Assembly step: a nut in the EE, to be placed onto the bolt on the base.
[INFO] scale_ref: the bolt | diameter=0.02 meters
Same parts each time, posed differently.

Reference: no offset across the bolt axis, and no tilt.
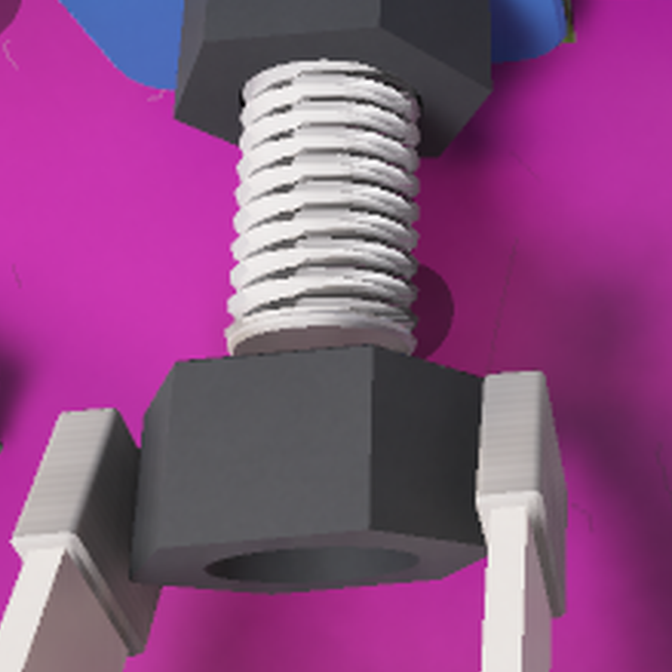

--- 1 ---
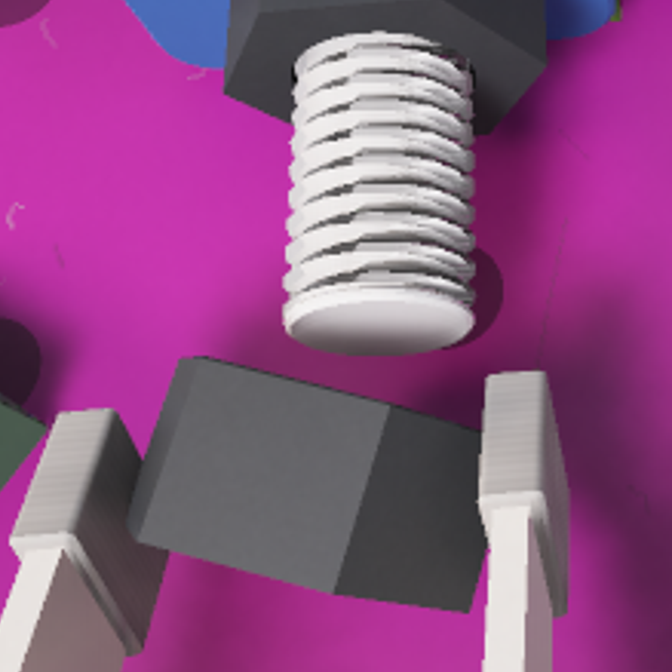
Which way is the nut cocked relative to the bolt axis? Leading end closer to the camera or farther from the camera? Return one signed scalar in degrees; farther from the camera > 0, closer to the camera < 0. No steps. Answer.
-13
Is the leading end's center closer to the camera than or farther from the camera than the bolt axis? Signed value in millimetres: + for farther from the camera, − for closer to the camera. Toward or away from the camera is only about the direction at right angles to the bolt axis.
+3.5
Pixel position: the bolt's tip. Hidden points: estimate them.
(380, 330)
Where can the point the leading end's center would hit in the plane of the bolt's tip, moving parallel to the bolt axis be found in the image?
(347, 341)
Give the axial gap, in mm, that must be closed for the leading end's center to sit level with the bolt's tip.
6.2 mm
